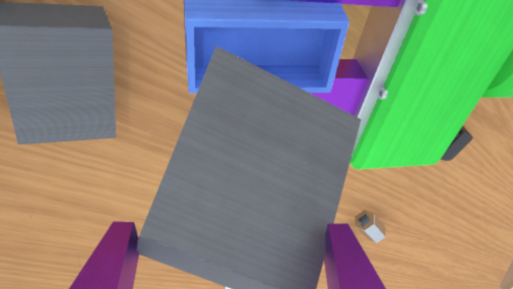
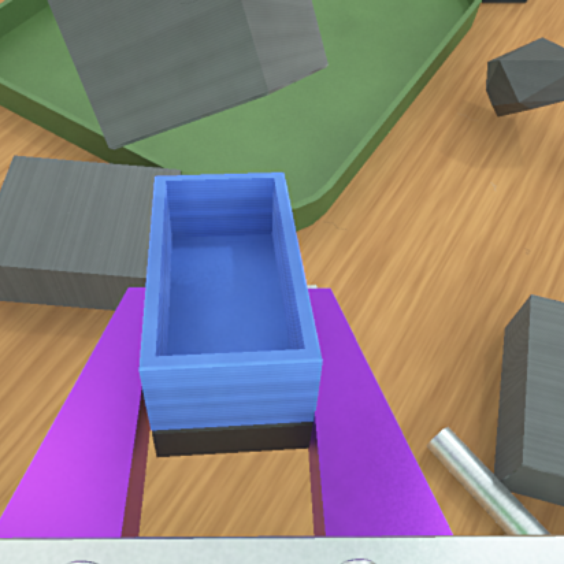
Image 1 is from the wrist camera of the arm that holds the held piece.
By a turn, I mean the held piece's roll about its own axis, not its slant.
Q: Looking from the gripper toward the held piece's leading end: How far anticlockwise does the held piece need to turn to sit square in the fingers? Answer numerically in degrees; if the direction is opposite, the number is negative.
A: 17
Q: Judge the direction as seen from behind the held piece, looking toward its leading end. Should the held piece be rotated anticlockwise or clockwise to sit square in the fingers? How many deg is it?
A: Anticlockwise, 17°
